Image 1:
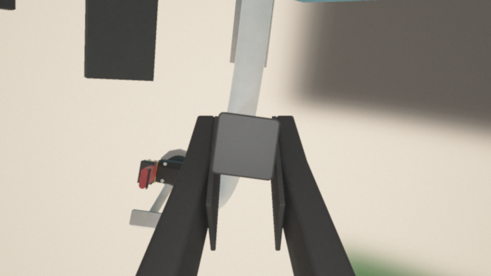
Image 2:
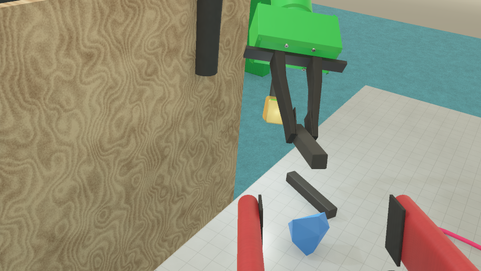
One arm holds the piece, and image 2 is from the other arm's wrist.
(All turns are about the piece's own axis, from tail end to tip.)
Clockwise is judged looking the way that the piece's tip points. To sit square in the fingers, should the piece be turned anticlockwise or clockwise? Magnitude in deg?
anticlockwise, 8°
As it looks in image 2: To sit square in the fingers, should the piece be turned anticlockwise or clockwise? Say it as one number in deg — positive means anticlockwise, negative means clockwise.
-8
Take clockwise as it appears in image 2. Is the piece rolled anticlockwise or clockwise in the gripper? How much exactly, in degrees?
anticlockwise, 8°
